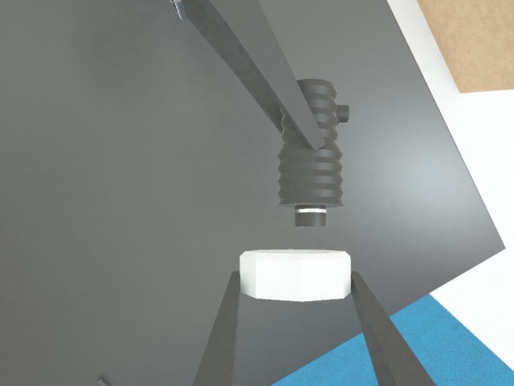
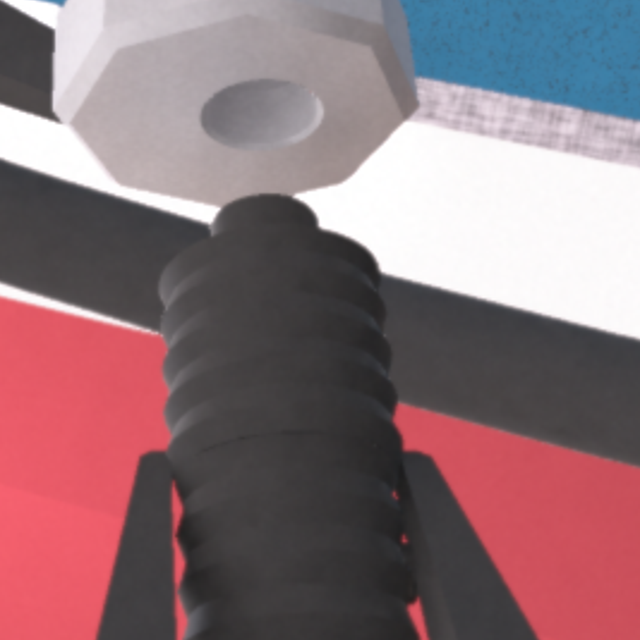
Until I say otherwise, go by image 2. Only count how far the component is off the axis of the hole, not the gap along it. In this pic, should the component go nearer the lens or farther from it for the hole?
Nearer
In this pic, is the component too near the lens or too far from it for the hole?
Too far
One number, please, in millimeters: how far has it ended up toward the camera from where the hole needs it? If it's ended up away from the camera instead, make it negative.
-8.0 mm
